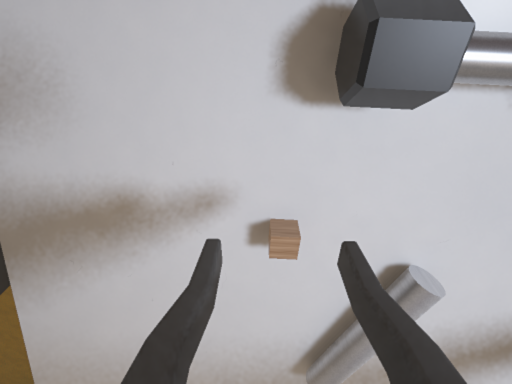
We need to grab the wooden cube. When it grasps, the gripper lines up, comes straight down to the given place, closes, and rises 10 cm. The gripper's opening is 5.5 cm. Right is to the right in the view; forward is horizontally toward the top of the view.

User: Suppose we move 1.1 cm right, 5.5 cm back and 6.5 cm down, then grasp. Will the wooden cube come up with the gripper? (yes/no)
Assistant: yes

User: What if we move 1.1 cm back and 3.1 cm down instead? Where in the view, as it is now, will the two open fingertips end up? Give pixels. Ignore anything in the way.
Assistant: (230, 229) and (322, 231)

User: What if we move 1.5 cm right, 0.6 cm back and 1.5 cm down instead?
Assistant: (255, 239) and (359, 241)

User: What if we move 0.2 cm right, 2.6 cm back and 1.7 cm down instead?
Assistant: (232, 265) and (327, 267)
